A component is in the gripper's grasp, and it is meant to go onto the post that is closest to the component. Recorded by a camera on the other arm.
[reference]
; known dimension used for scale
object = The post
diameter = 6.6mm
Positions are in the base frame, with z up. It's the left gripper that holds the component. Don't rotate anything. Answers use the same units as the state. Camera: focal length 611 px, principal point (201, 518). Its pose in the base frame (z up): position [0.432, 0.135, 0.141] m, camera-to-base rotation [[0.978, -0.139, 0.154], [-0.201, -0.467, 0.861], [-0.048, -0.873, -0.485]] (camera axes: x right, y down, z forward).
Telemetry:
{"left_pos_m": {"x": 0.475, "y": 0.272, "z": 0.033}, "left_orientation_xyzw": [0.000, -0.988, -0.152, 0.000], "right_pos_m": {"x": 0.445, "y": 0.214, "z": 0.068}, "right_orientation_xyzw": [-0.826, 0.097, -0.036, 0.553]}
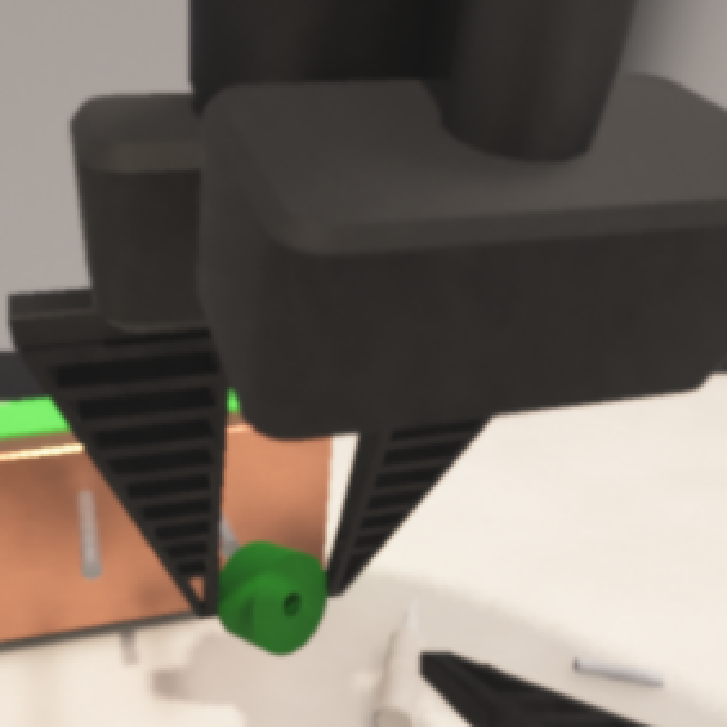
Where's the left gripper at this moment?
{"x": 0.475, "y": 0.272, "z": 0.033}
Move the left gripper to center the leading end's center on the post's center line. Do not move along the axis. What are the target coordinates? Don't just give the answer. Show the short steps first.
Now at {"x": 0.475, "y": 0.272, "z": 0.033}
Move by {"x": -0.001, "y": 0.000, "z": 0.000}
x: 0.475 - 0.001 = 0.474
y: 0.272 + 0.000 = 0.272
z: 0.033 + 0.000 = 0.033
Answer: {"x": 0.474, "y": 0.272, "z": 0.033}
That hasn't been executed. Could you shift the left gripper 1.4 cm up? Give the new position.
{"x": 0.475, "y": 0.272, "z": 0.047}
